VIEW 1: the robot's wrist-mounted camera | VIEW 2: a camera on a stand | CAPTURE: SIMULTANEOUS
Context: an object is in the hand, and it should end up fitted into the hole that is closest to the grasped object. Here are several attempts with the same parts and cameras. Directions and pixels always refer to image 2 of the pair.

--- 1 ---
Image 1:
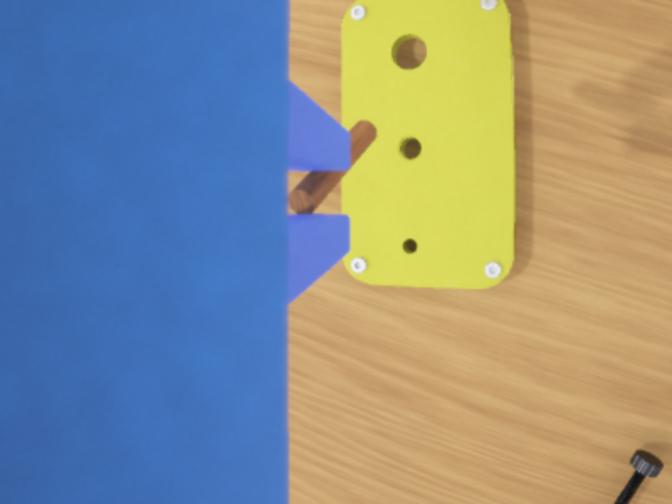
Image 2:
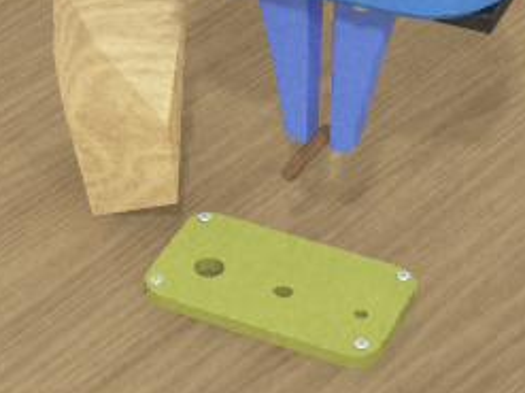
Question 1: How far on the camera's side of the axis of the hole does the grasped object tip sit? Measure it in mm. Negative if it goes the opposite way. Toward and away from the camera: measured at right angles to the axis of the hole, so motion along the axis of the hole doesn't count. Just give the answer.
-1.7
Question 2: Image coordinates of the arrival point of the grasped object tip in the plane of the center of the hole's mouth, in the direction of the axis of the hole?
(285, 287)
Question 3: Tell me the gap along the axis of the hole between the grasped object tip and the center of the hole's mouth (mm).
46.5 mm

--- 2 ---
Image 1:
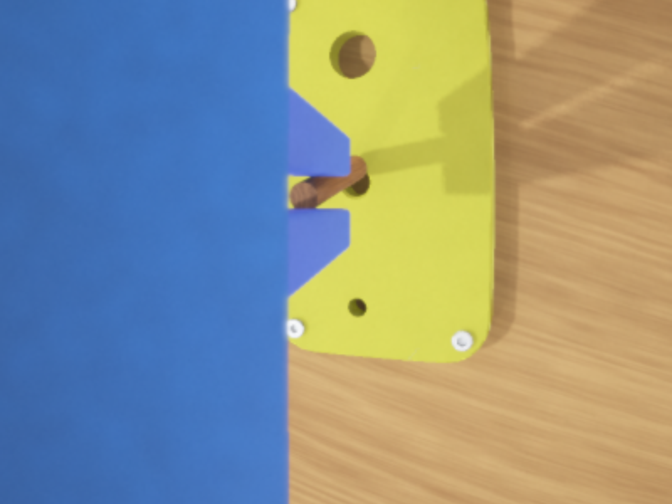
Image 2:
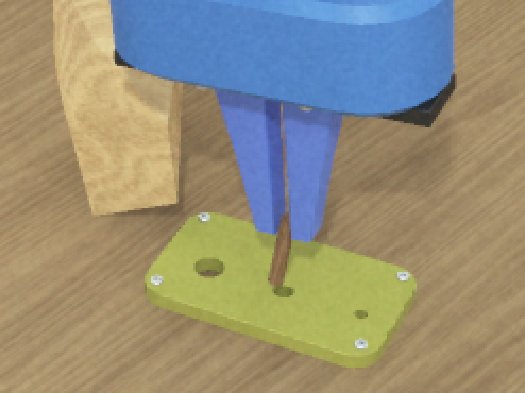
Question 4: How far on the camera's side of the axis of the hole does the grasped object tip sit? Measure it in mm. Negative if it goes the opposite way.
-1.9
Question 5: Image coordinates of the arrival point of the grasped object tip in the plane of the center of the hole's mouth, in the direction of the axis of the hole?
(275, 286)
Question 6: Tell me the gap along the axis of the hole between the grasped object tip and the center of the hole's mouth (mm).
2.4 mm

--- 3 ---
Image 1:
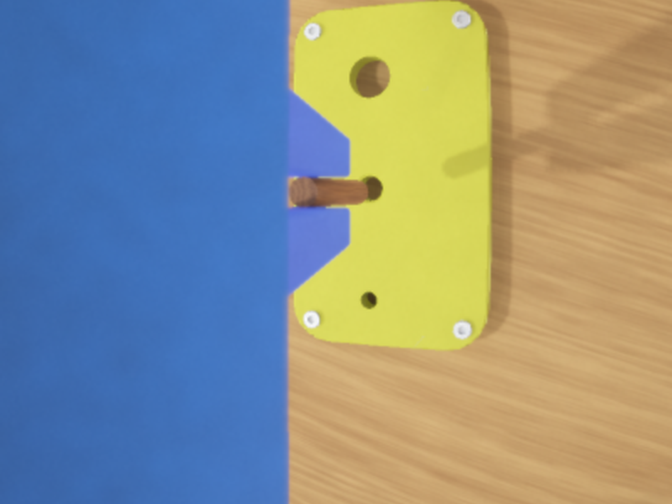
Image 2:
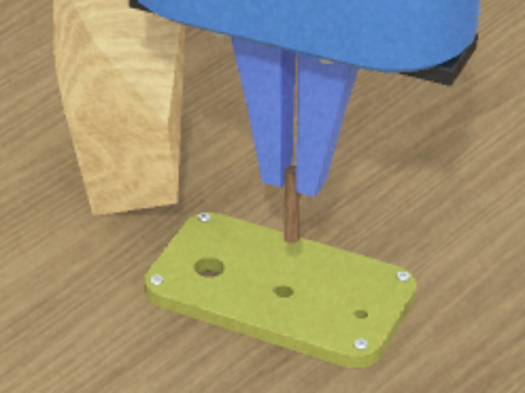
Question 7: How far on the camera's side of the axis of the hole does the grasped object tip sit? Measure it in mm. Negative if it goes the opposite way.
-2.6
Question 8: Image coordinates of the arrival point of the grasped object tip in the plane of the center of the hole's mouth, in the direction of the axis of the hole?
(290, 285)
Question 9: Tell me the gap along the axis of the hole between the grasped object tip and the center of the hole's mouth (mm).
19.9 mm

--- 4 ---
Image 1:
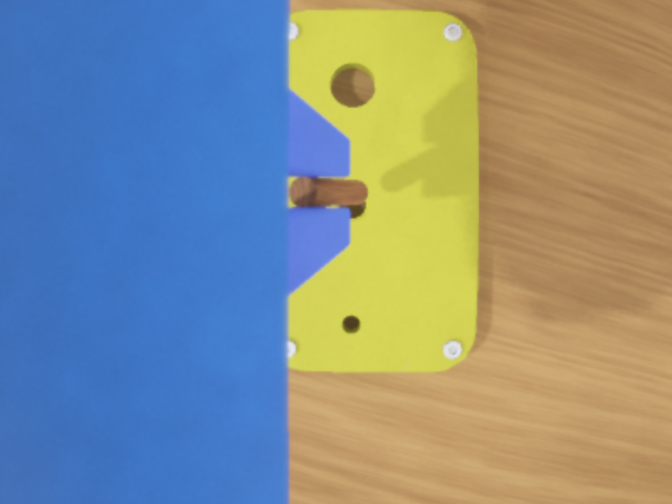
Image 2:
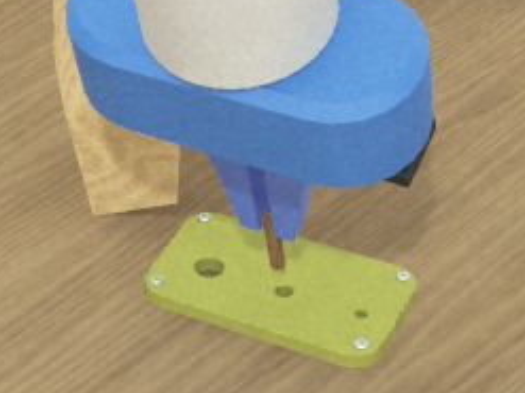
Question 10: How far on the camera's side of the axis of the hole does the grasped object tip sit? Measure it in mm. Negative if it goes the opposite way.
-1.7
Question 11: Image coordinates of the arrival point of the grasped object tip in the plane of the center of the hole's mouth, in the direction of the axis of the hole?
(277, 286)
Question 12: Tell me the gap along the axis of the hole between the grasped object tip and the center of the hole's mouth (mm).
9.8 mm

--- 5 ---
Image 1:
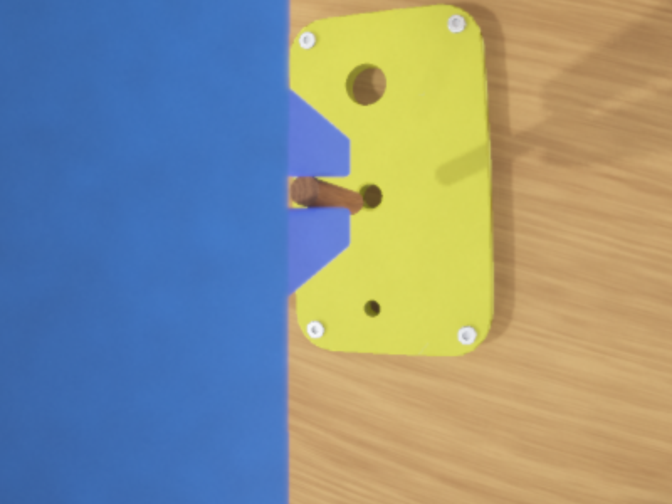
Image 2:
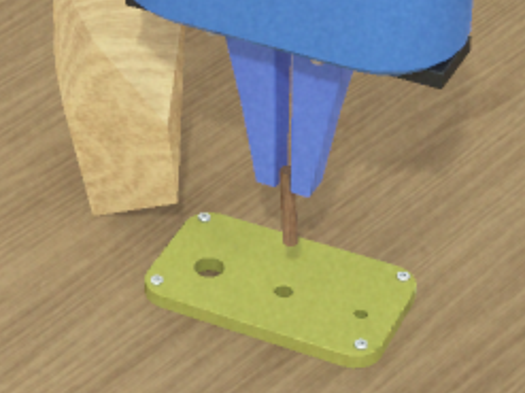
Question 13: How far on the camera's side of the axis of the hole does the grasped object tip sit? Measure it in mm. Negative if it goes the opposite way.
-1.4
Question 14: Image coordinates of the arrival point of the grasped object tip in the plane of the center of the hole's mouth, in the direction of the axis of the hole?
(289, 287)
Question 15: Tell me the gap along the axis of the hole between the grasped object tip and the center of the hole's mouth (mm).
19.4 mm

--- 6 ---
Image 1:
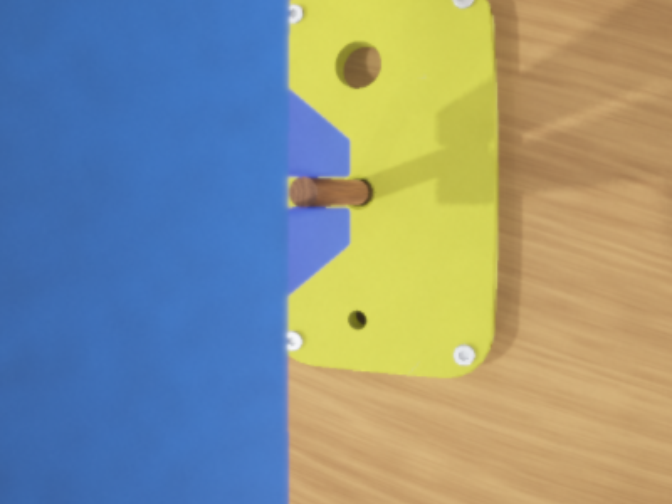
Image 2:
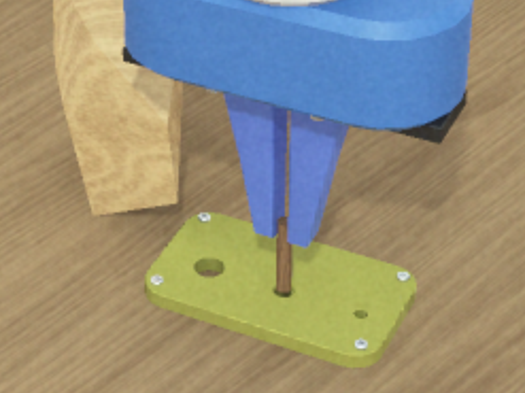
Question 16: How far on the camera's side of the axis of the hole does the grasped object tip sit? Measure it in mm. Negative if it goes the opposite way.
0.0
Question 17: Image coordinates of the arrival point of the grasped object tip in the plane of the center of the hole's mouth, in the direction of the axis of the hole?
(283, 290)
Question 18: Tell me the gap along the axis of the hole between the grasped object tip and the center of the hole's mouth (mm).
1.2 mm
